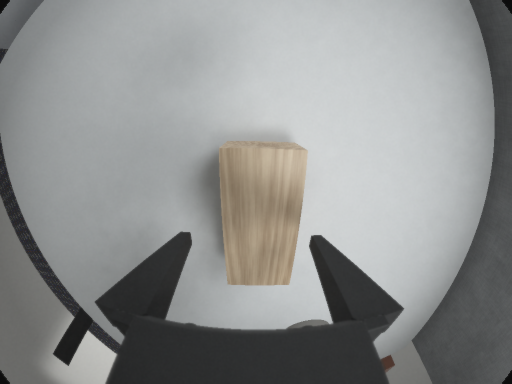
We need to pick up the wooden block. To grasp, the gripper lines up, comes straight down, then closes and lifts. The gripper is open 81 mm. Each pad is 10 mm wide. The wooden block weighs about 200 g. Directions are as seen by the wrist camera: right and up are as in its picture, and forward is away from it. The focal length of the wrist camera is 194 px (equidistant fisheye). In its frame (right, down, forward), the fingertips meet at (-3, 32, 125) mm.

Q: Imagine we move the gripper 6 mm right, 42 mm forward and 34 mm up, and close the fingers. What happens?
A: It's held firmly, and lifts cleanly.

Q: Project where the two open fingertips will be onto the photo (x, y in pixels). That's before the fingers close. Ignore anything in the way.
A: (212, 188) and (304, 190)

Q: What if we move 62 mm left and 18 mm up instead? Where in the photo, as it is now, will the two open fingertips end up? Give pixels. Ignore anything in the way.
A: (119, 208) and (218, 215)

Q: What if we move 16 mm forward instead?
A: (197, 233) and (304, 235)

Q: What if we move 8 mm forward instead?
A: (194, 235) and (307, 237)

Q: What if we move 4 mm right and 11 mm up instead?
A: (196, 222) and (316, 225)
